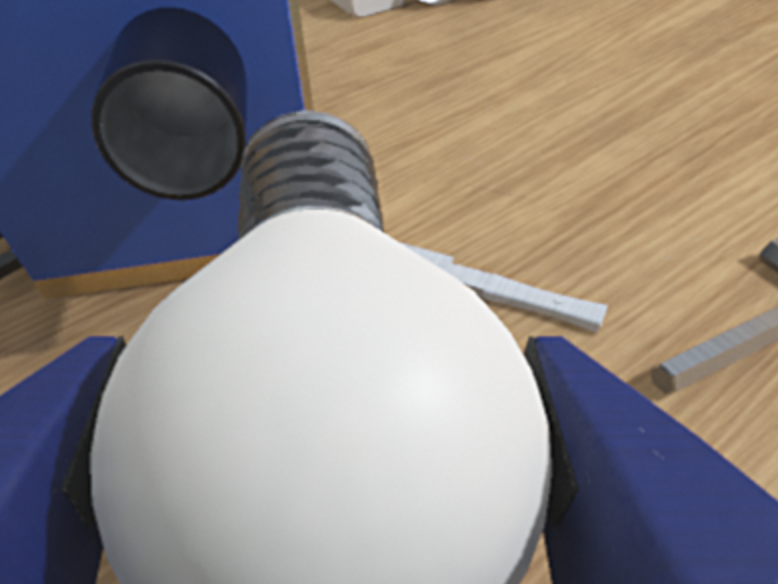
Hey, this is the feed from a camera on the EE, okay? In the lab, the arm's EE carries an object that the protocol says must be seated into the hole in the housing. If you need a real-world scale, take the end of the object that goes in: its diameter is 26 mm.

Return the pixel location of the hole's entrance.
[170, 138]
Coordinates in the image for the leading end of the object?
[307, 166]
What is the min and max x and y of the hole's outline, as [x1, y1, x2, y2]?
[100, 71, 236, 194]
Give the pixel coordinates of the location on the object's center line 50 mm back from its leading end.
[321, 390]
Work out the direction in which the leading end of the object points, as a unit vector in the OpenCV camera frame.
[-0.08, -0.83, 0.55]
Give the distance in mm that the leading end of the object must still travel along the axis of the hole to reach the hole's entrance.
16.7 mm
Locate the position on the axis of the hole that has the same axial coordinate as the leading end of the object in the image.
[163, 182]
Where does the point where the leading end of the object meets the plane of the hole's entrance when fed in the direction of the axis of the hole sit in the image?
[302, 124]
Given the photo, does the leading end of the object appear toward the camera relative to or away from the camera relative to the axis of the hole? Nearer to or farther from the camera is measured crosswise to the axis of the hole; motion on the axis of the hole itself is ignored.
Toward
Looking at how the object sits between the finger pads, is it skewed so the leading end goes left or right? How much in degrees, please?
Left, 5°
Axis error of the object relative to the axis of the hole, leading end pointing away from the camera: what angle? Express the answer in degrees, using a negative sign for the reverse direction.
-8
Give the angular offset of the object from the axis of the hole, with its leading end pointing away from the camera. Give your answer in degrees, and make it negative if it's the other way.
-8
